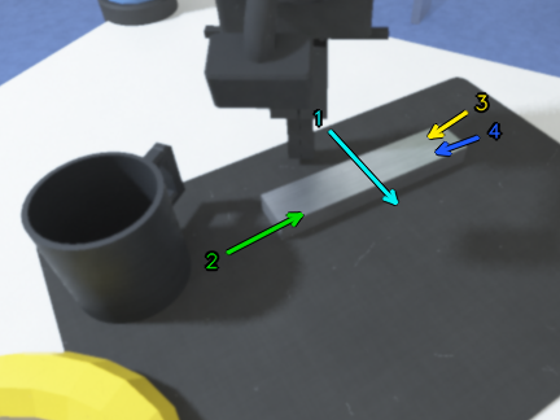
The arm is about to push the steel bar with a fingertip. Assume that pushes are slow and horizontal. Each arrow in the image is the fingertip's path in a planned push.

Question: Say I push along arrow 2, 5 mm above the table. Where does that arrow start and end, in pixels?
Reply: From (228, 252) to (300, 215)

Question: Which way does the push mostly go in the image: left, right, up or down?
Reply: right

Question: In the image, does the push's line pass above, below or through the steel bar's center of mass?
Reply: Through it

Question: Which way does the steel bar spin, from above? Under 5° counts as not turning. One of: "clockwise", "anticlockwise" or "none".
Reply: none
